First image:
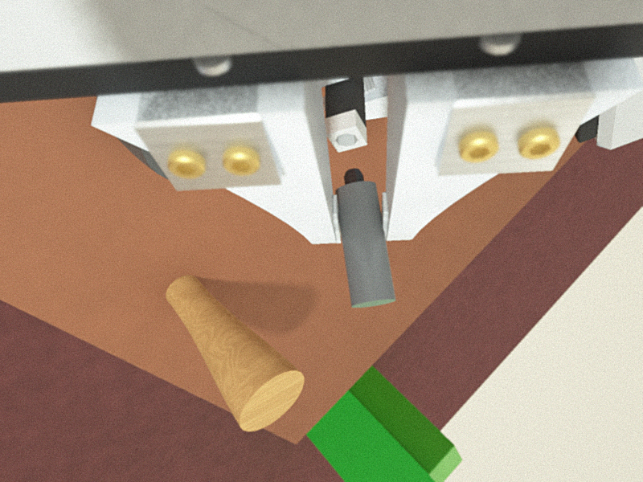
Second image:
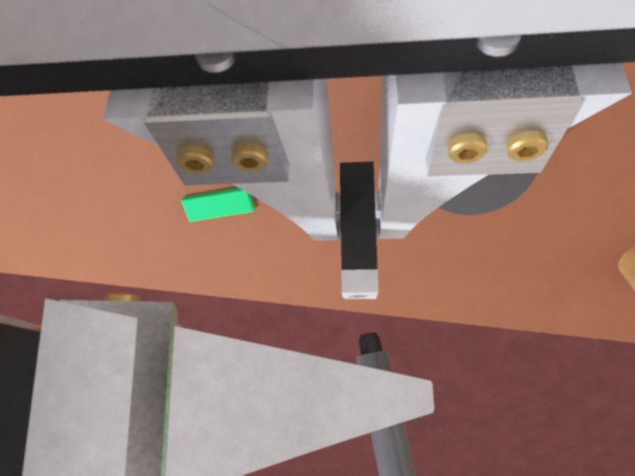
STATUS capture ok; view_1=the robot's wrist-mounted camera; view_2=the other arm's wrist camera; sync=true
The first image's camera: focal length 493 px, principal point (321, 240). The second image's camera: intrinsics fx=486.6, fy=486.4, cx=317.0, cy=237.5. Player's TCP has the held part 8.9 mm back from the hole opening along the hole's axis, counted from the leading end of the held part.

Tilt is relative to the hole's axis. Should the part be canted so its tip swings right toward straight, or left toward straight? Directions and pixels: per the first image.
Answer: Right

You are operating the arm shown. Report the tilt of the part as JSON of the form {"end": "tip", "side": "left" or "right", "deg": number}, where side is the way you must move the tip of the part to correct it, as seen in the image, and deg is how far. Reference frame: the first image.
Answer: {"end": "tip", "side": "right", "deg": 6}

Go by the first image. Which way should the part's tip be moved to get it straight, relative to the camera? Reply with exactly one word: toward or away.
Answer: away

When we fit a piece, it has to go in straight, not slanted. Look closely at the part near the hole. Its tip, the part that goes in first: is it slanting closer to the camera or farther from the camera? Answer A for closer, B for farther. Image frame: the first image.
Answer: A

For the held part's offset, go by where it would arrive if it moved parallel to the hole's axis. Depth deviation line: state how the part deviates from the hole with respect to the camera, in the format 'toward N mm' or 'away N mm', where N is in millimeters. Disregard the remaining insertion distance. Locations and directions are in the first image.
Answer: away 1 mm

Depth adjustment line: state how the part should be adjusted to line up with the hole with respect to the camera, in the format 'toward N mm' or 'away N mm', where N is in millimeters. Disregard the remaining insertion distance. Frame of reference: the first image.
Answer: toward 1 mm

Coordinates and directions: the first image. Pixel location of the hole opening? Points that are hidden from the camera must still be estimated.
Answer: (346, 140)

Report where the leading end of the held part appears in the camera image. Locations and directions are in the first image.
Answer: (352, 171)

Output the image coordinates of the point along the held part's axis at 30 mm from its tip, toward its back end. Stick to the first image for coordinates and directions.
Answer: (370, 283)

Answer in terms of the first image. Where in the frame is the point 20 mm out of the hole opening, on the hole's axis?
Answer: (348, 206)

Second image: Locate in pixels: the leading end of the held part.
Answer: (367, 333)

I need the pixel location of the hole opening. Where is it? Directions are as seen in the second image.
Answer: (360, 296)

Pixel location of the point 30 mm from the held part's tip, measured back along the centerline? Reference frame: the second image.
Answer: (396, 472)

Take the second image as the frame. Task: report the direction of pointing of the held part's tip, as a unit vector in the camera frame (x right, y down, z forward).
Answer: [-0.18, -0.93, 0.31]

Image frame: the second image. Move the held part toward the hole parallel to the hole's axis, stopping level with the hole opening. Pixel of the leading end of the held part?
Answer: (366, 296)

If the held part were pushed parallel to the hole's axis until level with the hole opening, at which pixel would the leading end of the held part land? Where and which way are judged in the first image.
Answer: (351, 143)

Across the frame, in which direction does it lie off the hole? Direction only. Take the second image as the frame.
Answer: right

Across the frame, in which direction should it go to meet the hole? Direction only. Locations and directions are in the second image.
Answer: left
